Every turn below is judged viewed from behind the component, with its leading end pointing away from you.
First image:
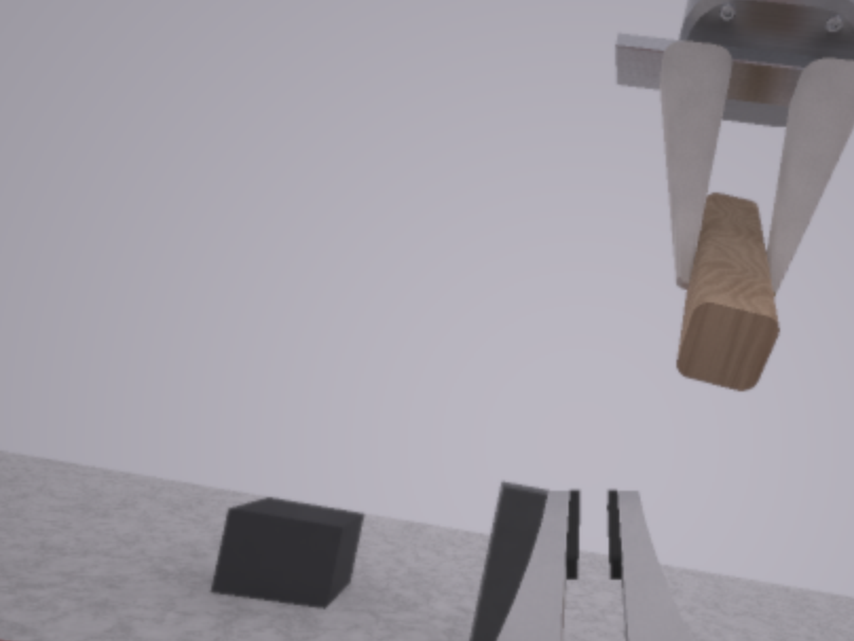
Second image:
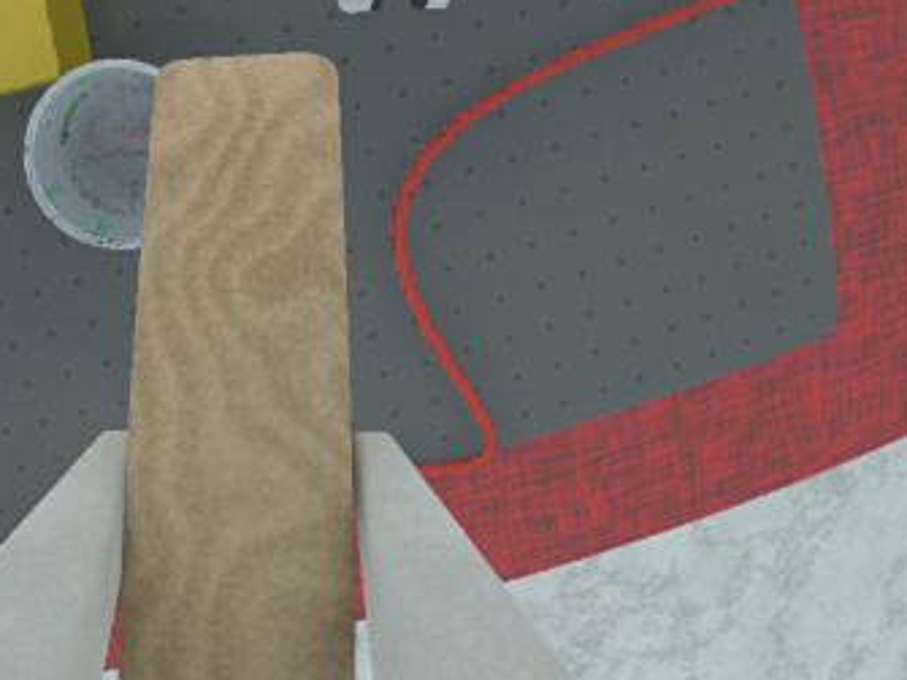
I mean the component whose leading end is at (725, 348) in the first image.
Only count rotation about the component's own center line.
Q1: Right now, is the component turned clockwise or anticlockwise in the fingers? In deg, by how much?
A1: 5 degrees anticlockwise
